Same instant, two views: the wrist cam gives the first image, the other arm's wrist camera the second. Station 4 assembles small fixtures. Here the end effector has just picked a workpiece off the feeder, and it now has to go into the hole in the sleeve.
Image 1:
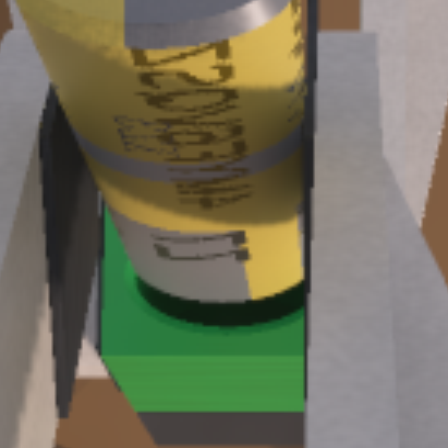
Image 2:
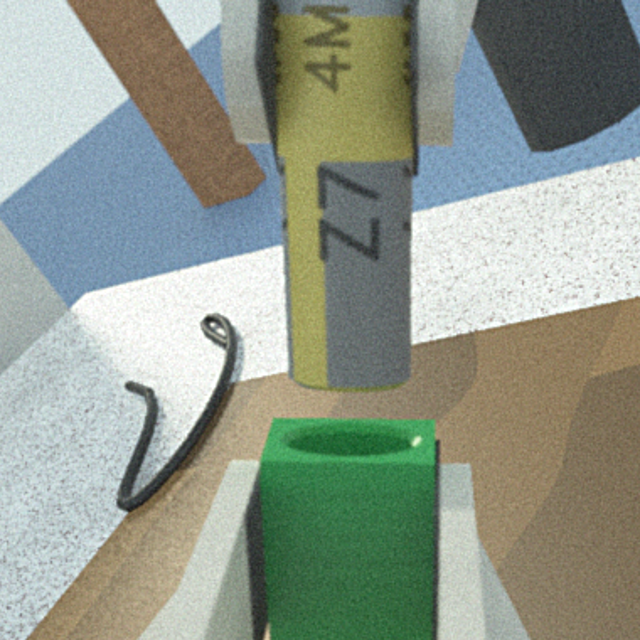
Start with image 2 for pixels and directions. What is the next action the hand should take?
It's lined up and straight, so guide it straight in.
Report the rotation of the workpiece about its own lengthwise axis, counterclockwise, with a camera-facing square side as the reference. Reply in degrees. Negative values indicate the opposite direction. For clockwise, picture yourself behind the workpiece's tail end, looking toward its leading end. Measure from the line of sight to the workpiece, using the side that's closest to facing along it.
-4.2
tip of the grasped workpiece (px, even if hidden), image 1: (223, 258)
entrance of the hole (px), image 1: (227, 275)
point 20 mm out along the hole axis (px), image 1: (215, 226)
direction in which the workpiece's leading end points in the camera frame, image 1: [-0.01, 0.27, 0.96]
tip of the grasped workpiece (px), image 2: (349, 384)
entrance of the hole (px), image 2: (350, 439)
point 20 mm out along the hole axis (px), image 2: (347, 287)
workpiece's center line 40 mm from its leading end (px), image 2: (343, 42)
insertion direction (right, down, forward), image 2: [-0.02, 0.89, 0.45]
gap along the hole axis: 8 mm
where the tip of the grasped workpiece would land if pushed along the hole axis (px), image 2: (350, 439)
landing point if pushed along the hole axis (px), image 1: (227, 275)
